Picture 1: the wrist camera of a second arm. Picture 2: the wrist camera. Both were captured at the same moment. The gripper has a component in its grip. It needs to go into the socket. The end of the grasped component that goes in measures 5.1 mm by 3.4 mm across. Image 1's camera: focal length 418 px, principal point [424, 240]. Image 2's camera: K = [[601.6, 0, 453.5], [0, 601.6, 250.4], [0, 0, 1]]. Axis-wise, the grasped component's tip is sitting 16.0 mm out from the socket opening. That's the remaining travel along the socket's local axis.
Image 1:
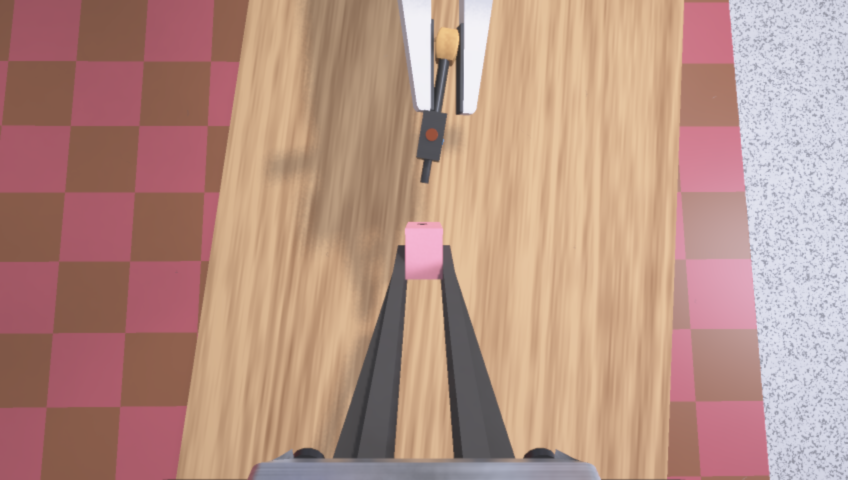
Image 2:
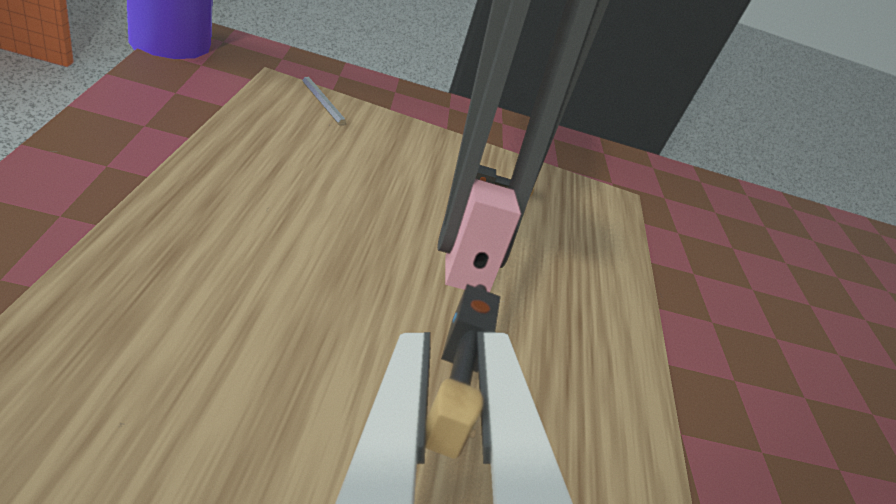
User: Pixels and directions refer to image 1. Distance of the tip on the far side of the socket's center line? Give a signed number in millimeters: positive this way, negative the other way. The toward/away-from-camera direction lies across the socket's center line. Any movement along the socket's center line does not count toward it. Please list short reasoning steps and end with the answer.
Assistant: Image 1: tip at [424, 183], socket at [422, 224]
Image 2: tip at [479, 291], socket at [480, 260]
Let g be the gap along the axis, d the offset away from image 1's camera, and s the offset to the right in image 1
s ≈ 0.8 mm
In image 1 it looks 16.1 mm out along the axis: 1.0 g + 0.09 d = 16.1
In image 2 it looks 8.3 mm out along the axis: 0.47 g + 0.8 d - 0.37 s = 8.3
Solving: g = 16.0 mm, d = 1.4 mm
Final answer: 1.4
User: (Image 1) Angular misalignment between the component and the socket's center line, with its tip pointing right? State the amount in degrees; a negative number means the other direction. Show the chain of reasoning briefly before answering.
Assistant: Tip at [424, 183]
50 mm back along its center line: [445, 51]
If it were straight, that would be at [424, 49]
The difference has a component of 21.6 px right
At about 2.65 px/mm, that's 21.6 / 2.65 = 8.2 mm
Its rear end leans asin(8.2 / 50) = 9° that way, so its tip points left
Final answer: -9
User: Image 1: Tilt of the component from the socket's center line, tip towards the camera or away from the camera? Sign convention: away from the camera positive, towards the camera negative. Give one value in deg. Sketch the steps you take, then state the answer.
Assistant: If it were straight, the component would be seen about 90° from end-on
It's seen about 90° from end-on
Its rear end leans 90 - 90 = 0°
Final answer: 0
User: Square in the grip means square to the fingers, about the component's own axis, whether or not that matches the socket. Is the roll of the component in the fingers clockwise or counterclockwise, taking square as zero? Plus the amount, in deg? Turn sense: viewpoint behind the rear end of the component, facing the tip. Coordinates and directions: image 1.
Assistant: 19° clockwise
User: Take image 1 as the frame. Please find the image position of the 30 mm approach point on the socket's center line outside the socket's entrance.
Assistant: [422, 146]
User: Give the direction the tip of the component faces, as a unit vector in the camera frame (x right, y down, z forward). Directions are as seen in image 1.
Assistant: [-0.16, 0.98, 0.13]
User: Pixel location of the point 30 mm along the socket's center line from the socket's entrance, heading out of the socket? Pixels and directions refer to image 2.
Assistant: [487, 317]
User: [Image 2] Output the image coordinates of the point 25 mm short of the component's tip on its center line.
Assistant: [468, 342]
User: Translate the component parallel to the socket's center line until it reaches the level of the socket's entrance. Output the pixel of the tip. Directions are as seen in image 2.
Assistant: [476, 263]
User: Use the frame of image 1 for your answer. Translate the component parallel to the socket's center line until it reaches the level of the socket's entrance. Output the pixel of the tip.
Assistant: [424, 223]
